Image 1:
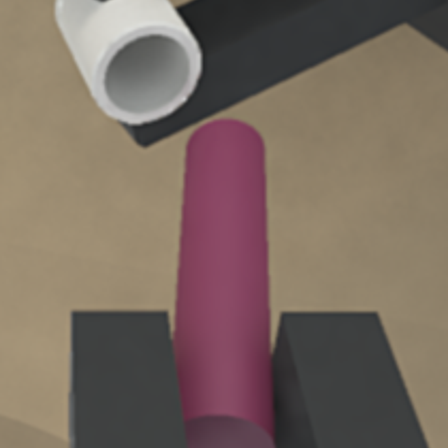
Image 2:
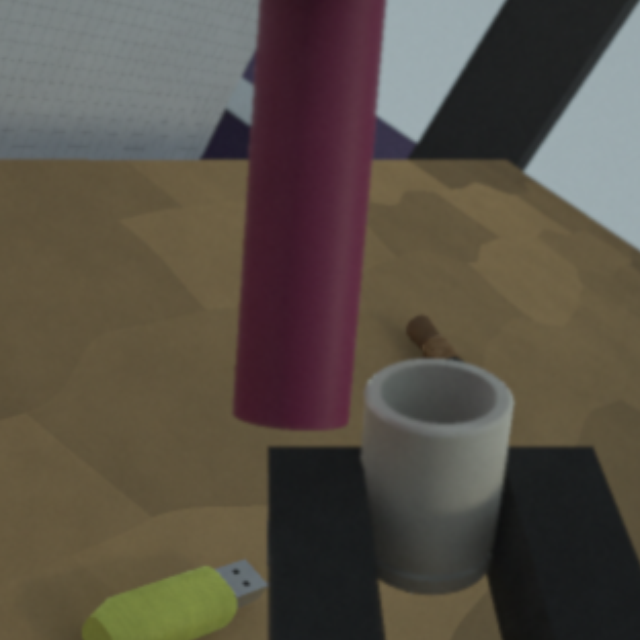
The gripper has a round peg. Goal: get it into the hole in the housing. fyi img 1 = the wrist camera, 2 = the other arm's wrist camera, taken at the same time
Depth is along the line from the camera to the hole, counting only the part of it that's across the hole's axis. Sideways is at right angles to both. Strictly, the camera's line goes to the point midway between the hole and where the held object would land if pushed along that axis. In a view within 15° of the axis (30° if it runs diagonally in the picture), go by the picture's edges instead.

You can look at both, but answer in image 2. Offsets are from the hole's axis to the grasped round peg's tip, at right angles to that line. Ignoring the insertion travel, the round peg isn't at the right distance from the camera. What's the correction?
Move it farther from the camera.
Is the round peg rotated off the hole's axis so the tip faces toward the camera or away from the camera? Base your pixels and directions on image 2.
toward
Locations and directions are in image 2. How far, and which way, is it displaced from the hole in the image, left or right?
16 mm left
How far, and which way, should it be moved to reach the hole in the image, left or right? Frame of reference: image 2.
16 mm right
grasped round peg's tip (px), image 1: (225, 151)
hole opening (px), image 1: (147, 75)
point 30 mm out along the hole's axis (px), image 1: (218, 197)
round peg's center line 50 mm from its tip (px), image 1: (220, 396)
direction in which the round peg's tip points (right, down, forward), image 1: [0.13, -0.67, 0.73]
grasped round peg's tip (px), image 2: (290, 417)
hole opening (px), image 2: (438, 392)
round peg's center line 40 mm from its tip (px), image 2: (321, 14)
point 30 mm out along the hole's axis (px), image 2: (463, 128)
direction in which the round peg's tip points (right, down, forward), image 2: [-0.07, 0.98, 0.20]
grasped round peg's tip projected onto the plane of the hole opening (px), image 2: (290, 435)
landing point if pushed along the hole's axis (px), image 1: (219, 143)
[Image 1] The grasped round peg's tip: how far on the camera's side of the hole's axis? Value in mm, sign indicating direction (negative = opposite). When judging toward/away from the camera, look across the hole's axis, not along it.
-19
